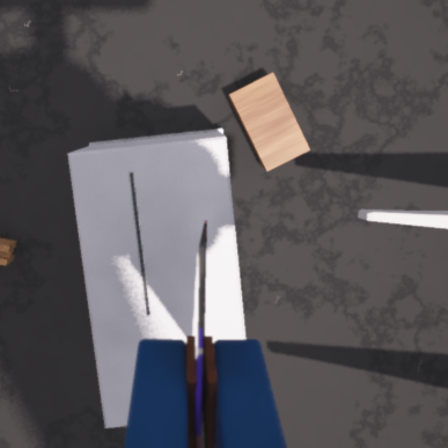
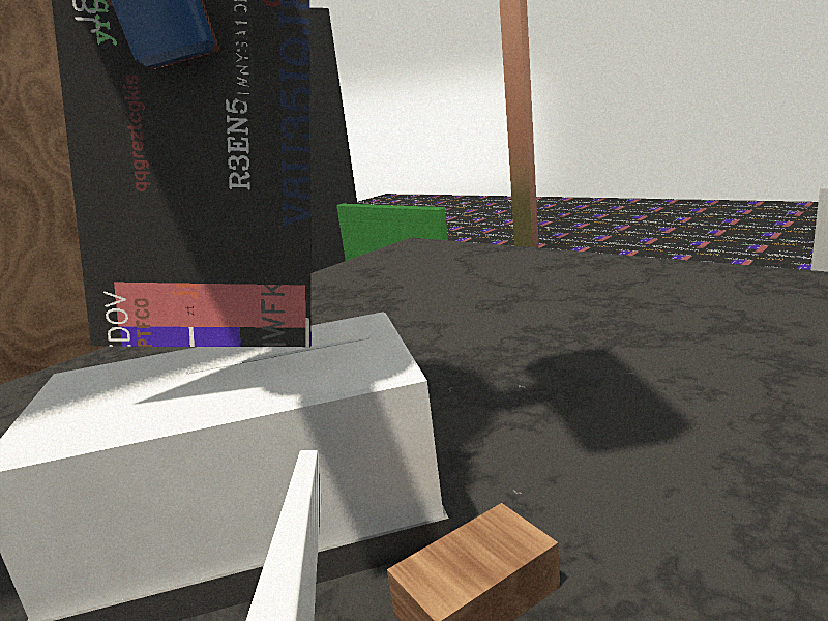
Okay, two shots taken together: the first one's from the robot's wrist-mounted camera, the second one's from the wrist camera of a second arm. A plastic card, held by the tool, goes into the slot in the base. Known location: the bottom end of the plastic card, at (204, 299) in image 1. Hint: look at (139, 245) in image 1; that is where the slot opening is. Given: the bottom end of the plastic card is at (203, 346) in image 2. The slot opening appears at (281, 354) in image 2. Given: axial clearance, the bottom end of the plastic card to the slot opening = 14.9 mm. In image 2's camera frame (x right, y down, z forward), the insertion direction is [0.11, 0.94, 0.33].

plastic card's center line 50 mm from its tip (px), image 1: (202, 342)
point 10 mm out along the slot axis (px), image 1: (136, 253)
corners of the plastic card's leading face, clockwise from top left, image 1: (204, 224), (207, 224), (204, 375), (202, 375)
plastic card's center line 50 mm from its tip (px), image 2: (192, 143)
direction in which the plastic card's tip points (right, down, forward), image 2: [-0.05, 0.96, 0.28]
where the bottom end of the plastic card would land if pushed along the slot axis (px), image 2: (217, 398)
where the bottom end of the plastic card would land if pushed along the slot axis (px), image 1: (203, 284)

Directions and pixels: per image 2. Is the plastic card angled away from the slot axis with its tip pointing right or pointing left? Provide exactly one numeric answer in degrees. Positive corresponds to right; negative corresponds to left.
-10

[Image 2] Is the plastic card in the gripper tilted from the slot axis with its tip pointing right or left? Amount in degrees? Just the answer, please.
left, 10°

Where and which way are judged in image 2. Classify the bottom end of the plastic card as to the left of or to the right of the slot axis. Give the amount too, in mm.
left, 19 mm

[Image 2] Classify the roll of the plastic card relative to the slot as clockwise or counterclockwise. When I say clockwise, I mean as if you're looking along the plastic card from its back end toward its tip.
clockwise

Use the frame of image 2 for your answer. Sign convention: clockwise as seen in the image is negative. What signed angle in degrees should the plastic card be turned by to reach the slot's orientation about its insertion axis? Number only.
7

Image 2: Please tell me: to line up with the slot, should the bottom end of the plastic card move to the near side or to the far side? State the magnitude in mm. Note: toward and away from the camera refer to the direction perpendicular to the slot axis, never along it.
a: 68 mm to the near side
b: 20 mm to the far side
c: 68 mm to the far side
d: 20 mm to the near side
b
